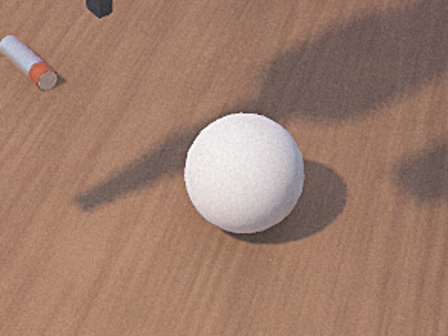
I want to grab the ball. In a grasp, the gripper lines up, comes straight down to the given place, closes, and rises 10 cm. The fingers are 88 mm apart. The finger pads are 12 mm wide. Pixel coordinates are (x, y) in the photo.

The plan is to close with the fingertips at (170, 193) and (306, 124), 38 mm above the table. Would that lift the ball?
Yes
